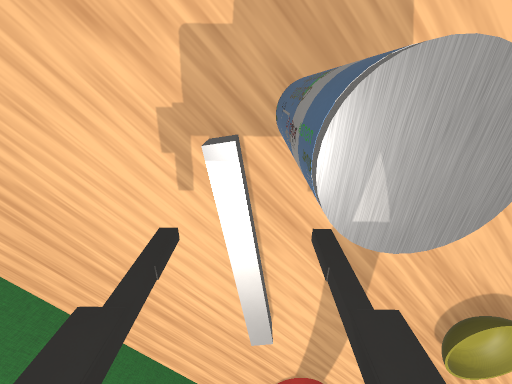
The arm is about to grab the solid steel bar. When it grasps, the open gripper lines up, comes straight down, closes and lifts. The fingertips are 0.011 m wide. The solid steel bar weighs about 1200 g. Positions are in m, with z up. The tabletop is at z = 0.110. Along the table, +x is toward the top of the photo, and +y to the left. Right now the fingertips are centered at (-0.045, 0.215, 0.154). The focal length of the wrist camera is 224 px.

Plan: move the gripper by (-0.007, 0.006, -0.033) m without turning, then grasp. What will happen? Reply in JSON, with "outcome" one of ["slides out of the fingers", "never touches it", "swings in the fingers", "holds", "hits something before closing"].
{"outcome": "swings in the fingers"}

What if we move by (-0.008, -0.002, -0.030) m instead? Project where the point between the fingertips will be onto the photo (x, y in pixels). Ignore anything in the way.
(249, 221)

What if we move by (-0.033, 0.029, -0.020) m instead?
(214, 251)

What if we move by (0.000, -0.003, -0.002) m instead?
(249, 232)

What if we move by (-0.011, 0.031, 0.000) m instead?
(205, 245)

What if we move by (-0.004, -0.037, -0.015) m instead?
(290, 226)

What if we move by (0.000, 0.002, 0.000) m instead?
(243, 233)

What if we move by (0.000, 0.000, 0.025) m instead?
(242, 256)
